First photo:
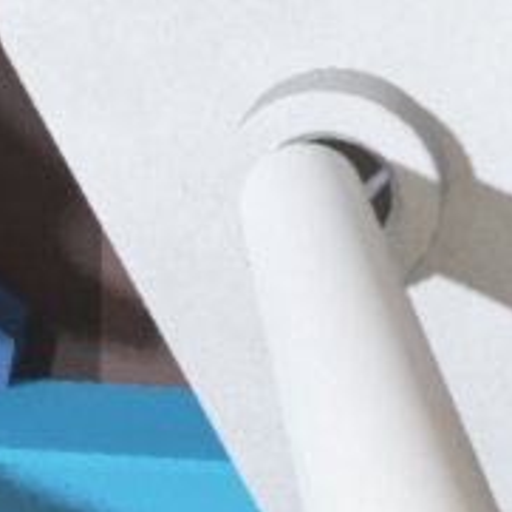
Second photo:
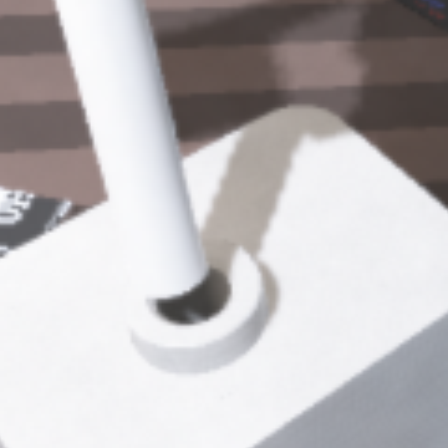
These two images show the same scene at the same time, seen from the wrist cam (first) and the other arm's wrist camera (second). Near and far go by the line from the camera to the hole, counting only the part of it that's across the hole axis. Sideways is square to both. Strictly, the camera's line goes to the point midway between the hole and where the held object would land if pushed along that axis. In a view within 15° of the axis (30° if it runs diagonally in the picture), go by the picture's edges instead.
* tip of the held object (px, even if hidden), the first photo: [301, 197]
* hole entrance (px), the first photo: [328, 200]
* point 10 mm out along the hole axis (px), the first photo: [311, 245]
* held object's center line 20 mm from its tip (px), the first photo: [331, 294]
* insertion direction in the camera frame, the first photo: [0.06, -0.32, 0.94]
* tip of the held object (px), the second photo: [171, 280]
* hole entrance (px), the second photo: [192, 289]
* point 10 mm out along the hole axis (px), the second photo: [181, 249]
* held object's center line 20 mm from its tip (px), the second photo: [143, 171]
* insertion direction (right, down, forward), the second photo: [0.01, 0.74, 0.67]
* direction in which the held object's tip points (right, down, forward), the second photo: [0.10, 0.89, 0.44]
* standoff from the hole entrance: 5.3 mm
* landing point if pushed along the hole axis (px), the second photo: [177, 301]
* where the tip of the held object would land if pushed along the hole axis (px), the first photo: [310, 175]
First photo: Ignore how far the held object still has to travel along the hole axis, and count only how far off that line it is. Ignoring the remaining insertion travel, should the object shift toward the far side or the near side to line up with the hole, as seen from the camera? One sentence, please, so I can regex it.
It should shift toward the far side.
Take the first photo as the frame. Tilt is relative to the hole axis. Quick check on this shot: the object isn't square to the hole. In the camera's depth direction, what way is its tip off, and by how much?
Away from the camera, 7°
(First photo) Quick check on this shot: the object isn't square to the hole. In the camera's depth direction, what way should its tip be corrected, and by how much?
Toward the camera, 7°
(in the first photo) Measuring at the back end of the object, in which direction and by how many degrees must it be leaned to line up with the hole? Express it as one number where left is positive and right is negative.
+16°
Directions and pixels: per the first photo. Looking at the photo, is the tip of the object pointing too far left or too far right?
It's pointing too far left.
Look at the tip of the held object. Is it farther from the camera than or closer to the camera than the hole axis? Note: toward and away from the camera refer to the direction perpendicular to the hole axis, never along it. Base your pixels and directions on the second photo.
closer
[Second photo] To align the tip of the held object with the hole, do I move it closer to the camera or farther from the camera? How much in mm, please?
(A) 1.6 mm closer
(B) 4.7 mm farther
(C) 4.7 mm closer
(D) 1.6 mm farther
D
